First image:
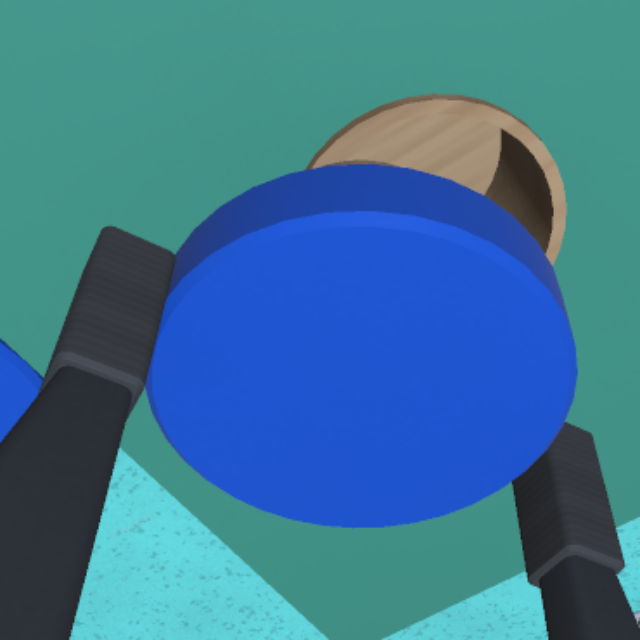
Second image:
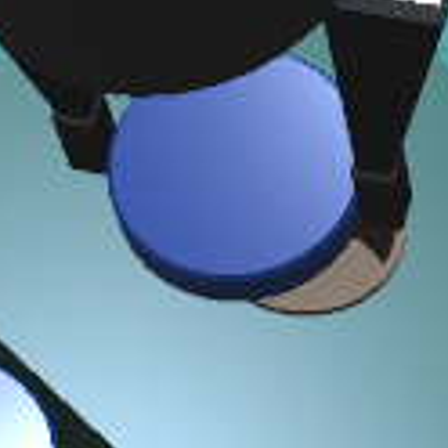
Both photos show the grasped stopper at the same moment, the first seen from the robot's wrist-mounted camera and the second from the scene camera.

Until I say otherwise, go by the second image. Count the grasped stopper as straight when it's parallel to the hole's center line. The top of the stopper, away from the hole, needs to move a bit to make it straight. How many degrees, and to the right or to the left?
6° to the right
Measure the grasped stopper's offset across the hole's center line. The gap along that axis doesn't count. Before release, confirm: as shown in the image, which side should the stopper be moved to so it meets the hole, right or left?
Right
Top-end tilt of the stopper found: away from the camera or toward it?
The top end is tilted 7° toward the camera.
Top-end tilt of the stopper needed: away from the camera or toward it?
The top end needs tilting 7° away from the camera.
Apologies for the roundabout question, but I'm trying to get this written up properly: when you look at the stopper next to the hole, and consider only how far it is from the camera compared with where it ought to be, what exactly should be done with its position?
Move it farther from the camera
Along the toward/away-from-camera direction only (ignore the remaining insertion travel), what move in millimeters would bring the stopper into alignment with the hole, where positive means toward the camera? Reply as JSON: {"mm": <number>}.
{"mm": -2}
